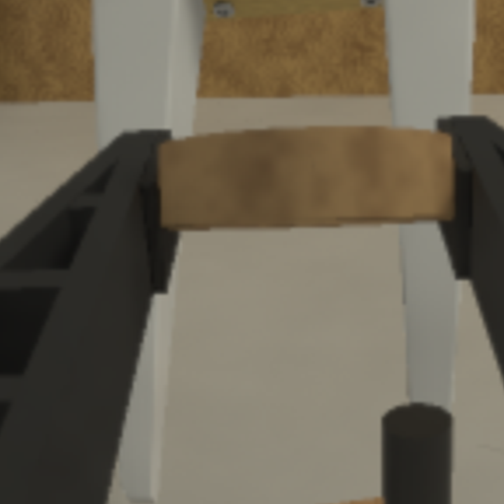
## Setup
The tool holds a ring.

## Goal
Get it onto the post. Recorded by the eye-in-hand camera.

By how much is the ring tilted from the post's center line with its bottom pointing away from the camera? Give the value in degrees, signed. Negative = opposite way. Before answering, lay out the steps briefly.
If it were straight, the ring would be seen about 71° from end-on
It's seen about 91° from end-on
Its tail end leans 91 - 71 = 20° further from the camera, so its bottom points nearer to the camera
Final answer: -20
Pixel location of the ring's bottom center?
(308, 225)
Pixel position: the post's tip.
(417, 420)
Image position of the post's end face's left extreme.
(381, 421)
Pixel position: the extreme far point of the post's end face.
(415, 403)
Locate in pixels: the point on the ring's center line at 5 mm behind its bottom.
(306, 181)
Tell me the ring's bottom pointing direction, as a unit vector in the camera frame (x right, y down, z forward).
[0.03, 1.00, -0.08]
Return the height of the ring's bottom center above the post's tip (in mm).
26.3 mm
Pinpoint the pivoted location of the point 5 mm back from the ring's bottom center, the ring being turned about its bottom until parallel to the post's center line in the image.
(306, 183)
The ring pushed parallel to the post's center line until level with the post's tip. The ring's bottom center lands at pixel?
(317, 426)
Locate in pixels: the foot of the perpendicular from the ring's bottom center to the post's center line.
(416, 219)
